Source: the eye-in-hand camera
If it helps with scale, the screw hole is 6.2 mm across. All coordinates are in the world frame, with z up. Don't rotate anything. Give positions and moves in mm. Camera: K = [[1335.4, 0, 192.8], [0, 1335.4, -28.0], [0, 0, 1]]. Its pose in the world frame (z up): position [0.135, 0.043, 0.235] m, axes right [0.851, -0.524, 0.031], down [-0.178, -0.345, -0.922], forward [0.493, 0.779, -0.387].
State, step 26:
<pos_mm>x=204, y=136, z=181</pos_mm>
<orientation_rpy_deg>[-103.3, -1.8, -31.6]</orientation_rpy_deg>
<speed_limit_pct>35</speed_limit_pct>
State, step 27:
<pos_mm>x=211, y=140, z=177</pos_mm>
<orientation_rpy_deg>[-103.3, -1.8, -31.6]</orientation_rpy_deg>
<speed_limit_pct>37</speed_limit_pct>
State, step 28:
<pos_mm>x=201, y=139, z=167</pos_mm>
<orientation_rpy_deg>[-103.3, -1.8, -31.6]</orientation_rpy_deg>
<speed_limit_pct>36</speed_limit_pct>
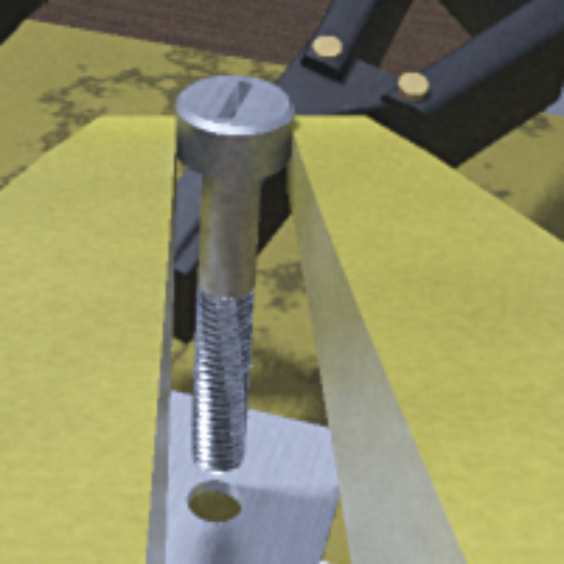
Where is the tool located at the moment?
x=201, y=139, z=167
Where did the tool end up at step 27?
x=211, y=140, z=177
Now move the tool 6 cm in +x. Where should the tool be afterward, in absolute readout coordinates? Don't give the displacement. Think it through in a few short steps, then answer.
Now at x=201, y=139, z=167
Move by x=60, y=0, z=0
x: 201 + 60 = 261
y: 139 + 0 = 139
z: 167 + 0 = 167
=> x=261, y=139, z=167
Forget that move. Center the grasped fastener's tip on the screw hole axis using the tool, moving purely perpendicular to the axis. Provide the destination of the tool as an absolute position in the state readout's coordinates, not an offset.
x=201, y=139, z=167
